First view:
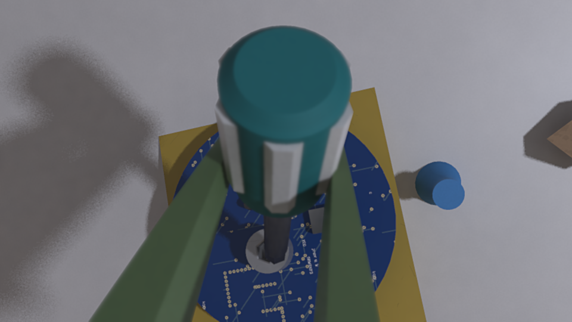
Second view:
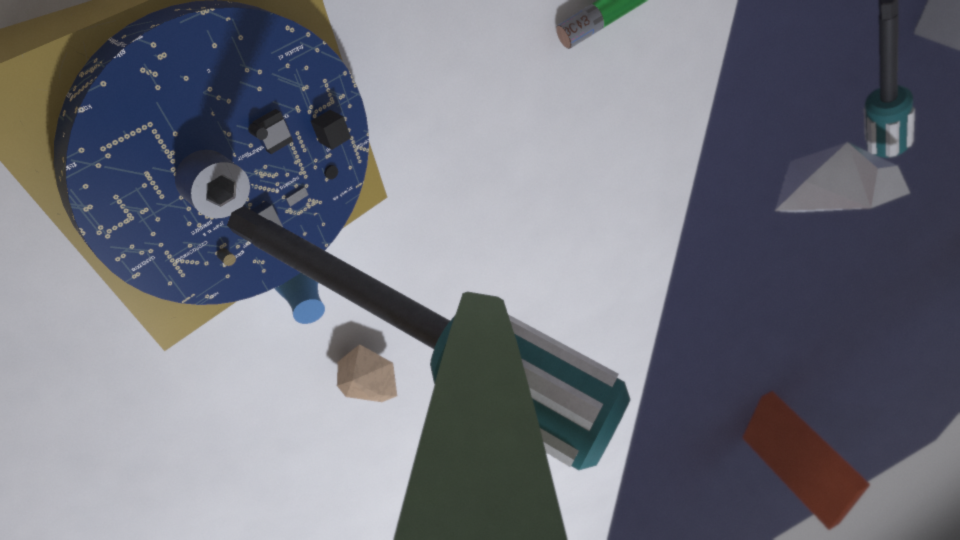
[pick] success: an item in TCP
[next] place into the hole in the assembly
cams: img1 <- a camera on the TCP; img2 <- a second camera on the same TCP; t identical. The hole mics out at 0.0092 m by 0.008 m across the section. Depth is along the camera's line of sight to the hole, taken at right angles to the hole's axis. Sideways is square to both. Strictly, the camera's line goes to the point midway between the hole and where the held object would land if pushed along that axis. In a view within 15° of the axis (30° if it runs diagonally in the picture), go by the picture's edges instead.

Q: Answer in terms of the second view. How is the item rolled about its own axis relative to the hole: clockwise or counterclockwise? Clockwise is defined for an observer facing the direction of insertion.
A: clockwise
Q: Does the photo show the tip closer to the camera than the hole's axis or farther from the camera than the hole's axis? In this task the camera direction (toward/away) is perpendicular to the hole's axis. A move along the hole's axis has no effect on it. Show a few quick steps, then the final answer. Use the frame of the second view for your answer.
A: Tip at (237, 218), hole at (221, 190)
Gap along the axis ≈ 8.9 mm
Pushed straight in, it lands at (223, 206)
Its miss has a component of 12.3 px farther from the camera
Scale that way ≈ 3.05 px/mm
Offset = 12.3 / 3.05 = 4.0 mm
Final answer: farther
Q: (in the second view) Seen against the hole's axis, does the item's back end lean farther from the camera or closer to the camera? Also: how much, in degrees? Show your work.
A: If it were straight, the item would be seen about 35° from end-on
It's seen about 53° from end-on
Its back end leans 53 - 35 = 18° farther from the camera, so its tip points closer to the camera
Final answer: 18 deg farther
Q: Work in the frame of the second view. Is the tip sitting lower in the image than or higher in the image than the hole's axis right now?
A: lower
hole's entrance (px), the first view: (267, 251)
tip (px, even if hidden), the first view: (275, 253)
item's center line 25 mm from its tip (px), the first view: (276, 234)
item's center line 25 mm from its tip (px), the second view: (304, 256)
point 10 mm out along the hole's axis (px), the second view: (237, 203)
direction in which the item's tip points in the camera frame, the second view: [-0.85, -0.45, 0.27]
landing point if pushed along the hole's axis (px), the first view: (279, 253)
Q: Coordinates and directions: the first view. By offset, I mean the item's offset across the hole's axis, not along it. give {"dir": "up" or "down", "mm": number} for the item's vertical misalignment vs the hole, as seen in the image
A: {"dir": "down", "mm": 1.0}
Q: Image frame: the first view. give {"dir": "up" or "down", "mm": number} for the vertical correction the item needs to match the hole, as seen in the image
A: {"dir": "up", "mm": 1.0}
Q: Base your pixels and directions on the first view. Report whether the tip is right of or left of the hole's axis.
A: right
